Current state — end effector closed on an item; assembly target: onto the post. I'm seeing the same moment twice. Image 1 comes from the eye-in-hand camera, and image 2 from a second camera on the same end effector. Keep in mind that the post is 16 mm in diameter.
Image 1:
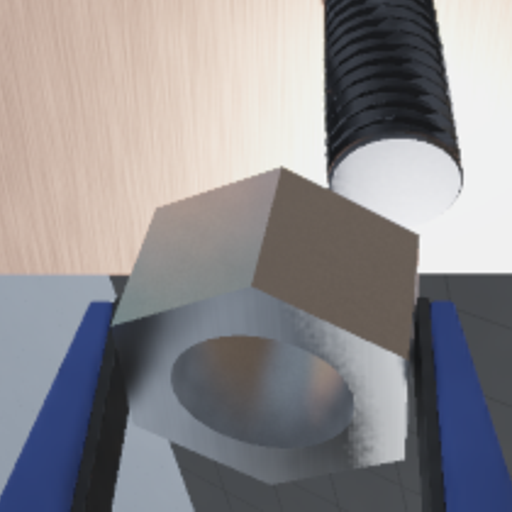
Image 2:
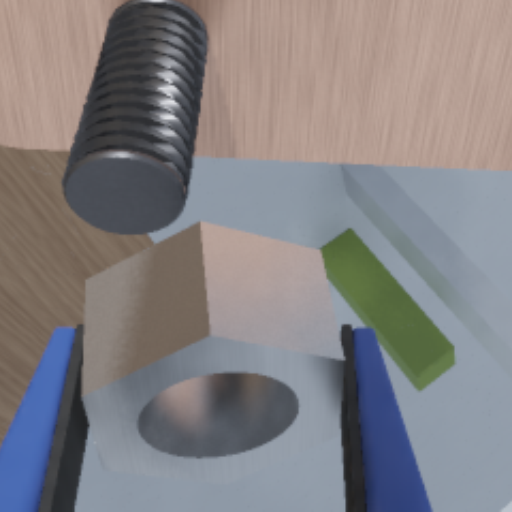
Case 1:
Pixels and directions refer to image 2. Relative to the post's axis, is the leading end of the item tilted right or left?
left

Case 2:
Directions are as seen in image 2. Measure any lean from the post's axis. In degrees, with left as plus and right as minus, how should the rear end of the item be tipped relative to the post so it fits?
+10°
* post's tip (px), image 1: [395, 185]
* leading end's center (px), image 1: [289, 269]
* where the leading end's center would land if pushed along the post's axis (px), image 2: [218, 213]

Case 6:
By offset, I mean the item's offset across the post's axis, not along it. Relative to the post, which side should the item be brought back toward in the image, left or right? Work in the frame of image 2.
Left
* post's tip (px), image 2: [123, 197]

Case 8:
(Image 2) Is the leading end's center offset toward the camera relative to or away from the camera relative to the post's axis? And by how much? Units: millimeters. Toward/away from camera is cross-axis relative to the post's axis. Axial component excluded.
away, 0.4 mm

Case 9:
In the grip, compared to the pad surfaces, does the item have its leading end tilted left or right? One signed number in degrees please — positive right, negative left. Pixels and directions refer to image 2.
-8
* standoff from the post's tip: 13.0 mm
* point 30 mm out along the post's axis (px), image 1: [420, 445]
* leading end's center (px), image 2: [208, 302]
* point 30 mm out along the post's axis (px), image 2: [73, 435]
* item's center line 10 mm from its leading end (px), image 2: [216, 384]
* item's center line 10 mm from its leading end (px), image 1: [269, 358]
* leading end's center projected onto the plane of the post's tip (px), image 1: [291, 172]
